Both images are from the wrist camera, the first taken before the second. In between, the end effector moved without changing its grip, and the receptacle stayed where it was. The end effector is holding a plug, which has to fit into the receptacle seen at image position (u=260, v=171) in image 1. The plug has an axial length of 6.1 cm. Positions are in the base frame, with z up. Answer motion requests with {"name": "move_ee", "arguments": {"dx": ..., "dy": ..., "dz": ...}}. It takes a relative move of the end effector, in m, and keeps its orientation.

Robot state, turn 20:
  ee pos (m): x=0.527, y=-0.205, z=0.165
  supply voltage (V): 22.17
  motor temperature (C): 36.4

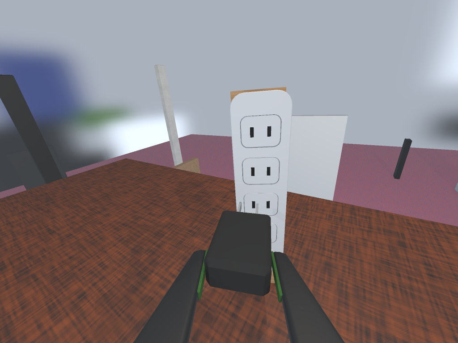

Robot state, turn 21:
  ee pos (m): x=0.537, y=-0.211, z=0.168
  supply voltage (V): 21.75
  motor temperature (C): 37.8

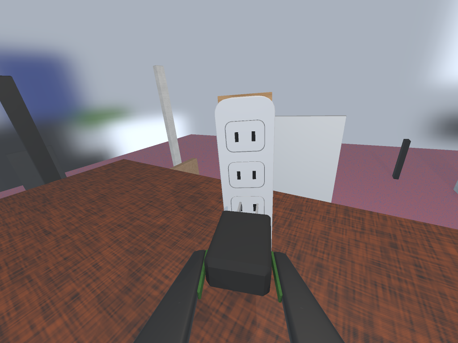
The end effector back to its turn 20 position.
{"name": "move_ee", "arguments": {"dx": -0.010, "dy": 0.006, "dz": -0.003}}
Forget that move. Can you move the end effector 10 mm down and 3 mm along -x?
{"name": "move_ee", "arguments": {"dx": -0.003, "dy": 0.000, "dz": -0.010}}
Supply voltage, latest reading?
21.75 V
